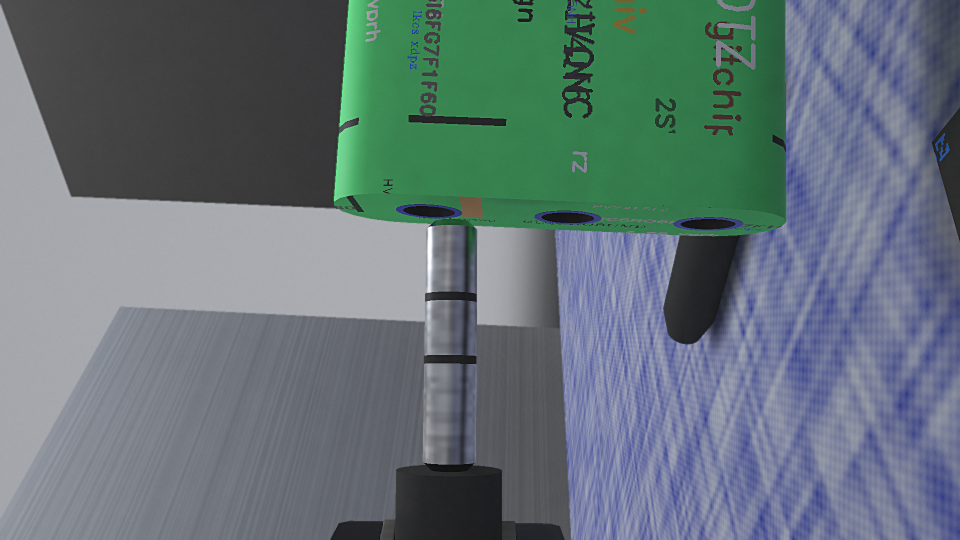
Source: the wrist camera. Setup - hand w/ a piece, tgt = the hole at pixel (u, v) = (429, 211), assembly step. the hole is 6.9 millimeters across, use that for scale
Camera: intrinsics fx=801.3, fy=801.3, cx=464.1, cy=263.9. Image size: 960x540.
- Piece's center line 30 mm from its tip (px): (449, 469)
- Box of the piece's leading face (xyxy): [434, 218, 469, 225]
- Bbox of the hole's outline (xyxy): [403, 205, 455, 216]
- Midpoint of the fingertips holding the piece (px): (449, 536)
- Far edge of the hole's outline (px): (429, 216)
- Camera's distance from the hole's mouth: 10.6 cm
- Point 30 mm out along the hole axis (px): (415, 442)
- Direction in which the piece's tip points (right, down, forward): [0.01, -0.99, 0.14]
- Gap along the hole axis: 2.5 mm
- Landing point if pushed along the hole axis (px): (452, 202)
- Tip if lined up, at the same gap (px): (428, 229)
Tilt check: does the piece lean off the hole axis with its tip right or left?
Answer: Left
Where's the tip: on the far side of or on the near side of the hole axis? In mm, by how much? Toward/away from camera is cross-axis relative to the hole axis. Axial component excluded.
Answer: Near side, 6.2 mm
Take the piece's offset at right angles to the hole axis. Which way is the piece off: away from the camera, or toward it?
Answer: toward
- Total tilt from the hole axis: 2°
